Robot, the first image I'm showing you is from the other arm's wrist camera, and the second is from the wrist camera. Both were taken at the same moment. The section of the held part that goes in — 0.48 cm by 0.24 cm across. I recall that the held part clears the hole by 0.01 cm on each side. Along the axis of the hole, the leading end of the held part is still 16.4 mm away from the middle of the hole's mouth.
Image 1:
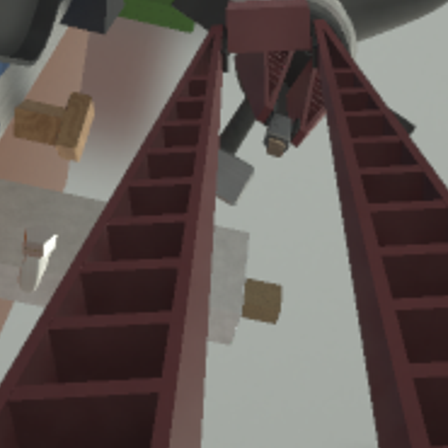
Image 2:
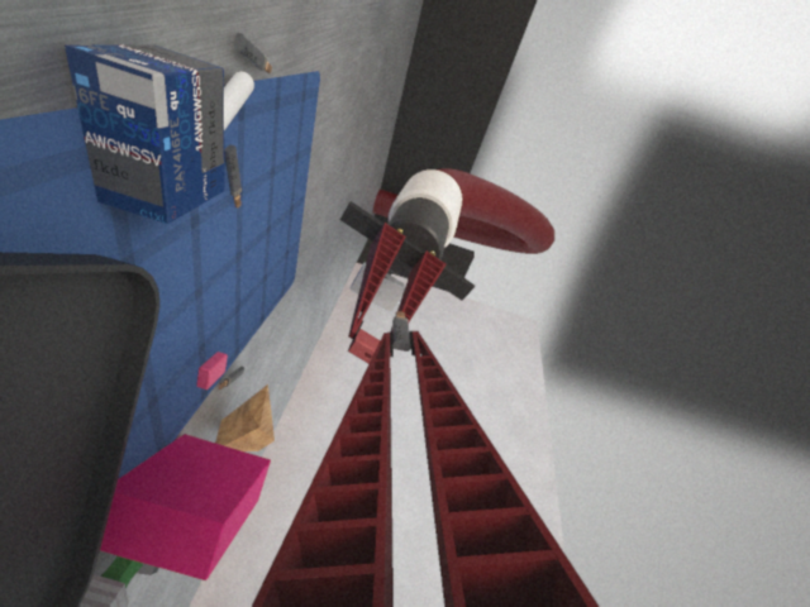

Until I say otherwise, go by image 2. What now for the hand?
Swing the held part's back end 4.7° left, pivoting on its leading end. Roll it 20.5° clockwise, as seen from its back end. Move the held part 11.8 mm left and 37.7 mm farther from the camera. Then guide it straight in.
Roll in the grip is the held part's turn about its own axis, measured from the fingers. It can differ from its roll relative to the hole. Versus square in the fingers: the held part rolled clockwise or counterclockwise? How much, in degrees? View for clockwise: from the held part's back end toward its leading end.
Can't tell exactly from this view: probably between 33.0° clockwise and 4.0° clockwise. A closer look or another angle would help.
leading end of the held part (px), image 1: (274, 152)
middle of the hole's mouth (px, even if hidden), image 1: (275, 19)
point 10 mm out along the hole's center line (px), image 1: (275, 13)
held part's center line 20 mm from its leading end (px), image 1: (278, 134)
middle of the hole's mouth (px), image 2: (367, 355)
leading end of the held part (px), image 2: (399, 313)
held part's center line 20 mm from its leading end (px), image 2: (400, 329)
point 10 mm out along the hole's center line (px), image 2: (365, 364)
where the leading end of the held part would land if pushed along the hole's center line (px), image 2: (401, 302)
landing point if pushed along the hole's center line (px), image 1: (275, 173)
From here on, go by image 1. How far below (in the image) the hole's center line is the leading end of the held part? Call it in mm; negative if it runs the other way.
+39.5
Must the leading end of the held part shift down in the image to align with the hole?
no
